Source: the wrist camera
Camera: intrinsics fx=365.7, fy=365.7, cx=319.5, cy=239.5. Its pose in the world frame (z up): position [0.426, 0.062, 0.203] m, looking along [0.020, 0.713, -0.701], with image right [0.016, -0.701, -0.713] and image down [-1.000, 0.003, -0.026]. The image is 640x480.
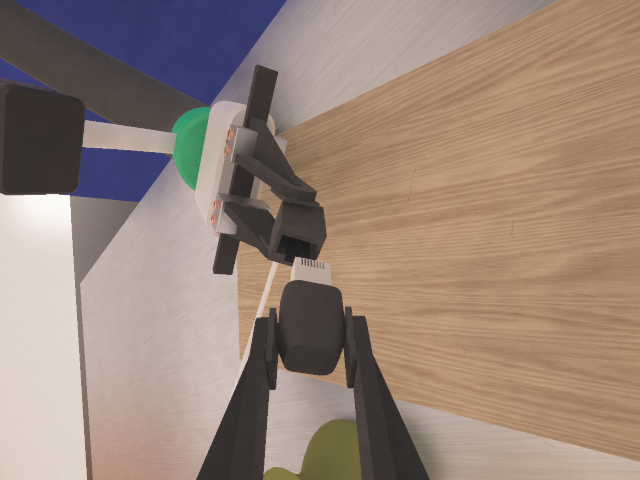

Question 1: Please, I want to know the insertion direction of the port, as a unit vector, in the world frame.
[0.50, 0.65, -0.57]

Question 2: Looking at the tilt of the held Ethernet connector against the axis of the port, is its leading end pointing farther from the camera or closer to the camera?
closer

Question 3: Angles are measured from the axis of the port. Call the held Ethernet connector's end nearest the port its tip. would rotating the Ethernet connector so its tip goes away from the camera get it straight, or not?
yes

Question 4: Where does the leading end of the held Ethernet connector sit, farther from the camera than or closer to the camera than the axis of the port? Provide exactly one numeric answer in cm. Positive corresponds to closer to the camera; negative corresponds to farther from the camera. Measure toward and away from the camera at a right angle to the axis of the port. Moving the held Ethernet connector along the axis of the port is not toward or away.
-0.57

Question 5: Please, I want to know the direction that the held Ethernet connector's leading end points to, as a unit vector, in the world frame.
[0.58, 0.61, -0.54]

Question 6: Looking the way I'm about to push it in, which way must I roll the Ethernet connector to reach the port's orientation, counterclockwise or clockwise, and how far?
Clockwise, 6°.

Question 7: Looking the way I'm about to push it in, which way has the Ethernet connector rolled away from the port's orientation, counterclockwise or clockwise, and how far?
Counterclockwise, 6°.

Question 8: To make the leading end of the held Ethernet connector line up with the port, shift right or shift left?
left

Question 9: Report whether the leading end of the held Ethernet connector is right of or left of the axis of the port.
right
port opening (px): (296, 248)
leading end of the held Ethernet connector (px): (310, 267)
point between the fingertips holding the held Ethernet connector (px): (310, 322)
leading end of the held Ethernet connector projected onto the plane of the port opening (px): (310, 263)
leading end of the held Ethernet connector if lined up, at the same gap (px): (296, 252)
